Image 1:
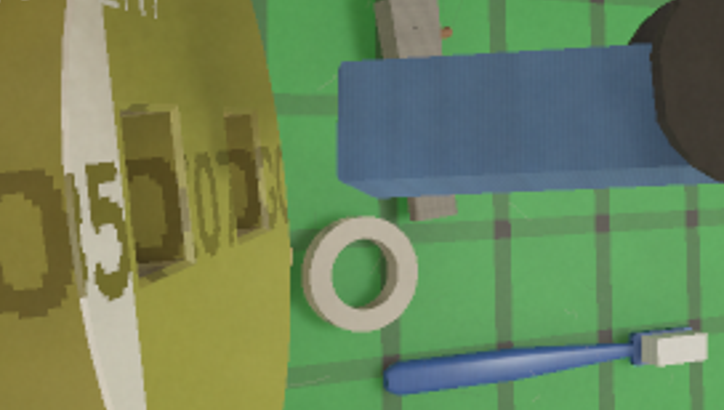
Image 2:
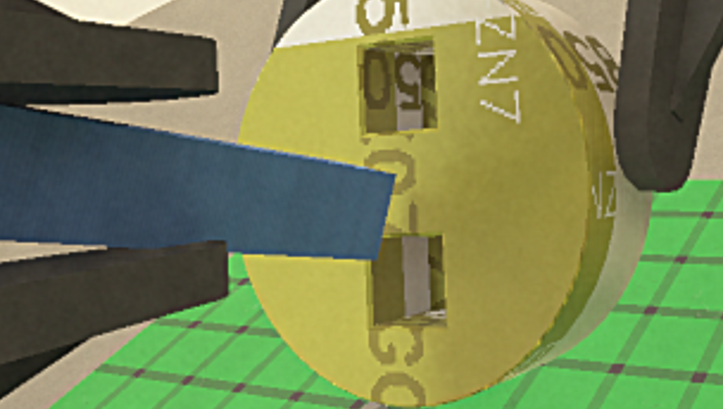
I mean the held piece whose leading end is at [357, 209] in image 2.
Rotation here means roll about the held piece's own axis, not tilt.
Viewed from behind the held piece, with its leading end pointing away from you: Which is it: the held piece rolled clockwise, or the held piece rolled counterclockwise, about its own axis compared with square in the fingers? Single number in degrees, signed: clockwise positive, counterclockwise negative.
12
